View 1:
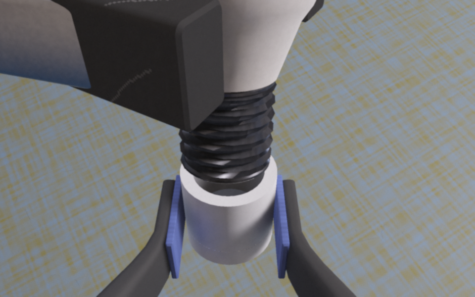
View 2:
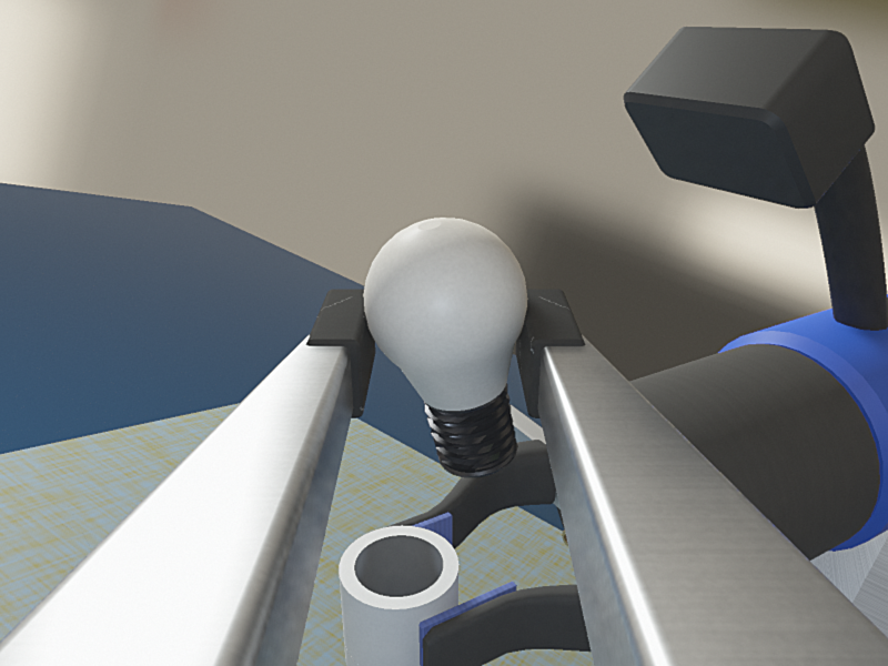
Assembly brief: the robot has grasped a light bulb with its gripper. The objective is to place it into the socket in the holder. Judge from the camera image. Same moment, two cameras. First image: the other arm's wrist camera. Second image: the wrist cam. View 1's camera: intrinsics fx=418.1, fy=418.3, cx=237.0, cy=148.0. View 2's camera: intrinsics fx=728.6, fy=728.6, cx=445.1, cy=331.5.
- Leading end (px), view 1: (226, 160)
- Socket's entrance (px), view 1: (228, 169)
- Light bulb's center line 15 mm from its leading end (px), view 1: (226, 84)
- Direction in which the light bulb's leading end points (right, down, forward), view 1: [-0.02, 0.87, 0.49]
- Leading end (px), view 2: (478, 452)
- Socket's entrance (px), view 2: (399, 564)
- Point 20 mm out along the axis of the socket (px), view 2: (396, 483)
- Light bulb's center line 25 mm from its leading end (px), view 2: (456, 349)
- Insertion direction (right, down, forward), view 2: [0.00, 0.91, 0.40]
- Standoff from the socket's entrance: 21 mm
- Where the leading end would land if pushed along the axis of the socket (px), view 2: (476, 533)
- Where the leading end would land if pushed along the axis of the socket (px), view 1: (227, 229)
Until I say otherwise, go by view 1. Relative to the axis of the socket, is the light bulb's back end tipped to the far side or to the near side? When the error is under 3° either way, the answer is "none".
Far side
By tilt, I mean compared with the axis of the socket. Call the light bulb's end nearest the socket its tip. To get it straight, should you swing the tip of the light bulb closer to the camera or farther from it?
farther
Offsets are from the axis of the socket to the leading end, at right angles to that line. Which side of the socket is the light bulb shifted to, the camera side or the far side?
The camera side, 19 mm.
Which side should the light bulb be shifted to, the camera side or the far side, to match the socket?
The far side, 19 mm.
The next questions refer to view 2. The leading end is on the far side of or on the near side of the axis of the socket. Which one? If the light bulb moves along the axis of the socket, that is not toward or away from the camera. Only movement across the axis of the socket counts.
Far side
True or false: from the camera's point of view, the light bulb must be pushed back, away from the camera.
False
